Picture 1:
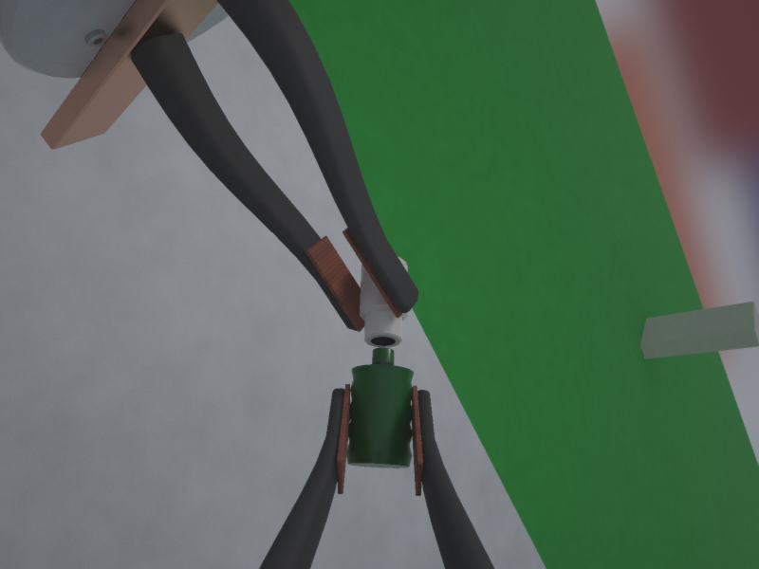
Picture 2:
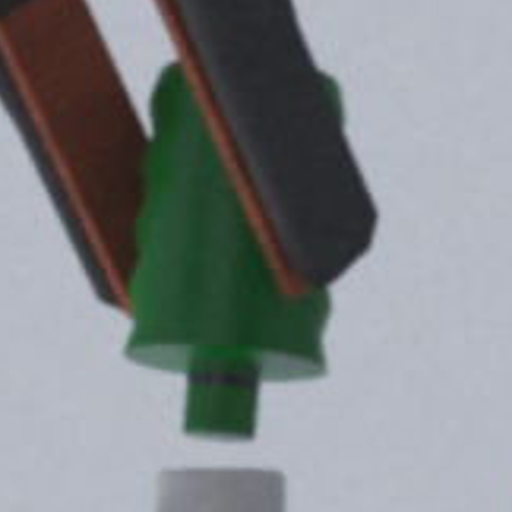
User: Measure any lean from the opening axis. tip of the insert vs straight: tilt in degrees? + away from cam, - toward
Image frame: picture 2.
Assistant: -3°

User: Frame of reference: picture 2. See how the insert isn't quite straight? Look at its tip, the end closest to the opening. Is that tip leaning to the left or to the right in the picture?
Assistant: Left

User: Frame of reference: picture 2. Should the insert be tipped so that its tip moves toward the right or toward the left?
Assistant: Its tip should move toward the right.
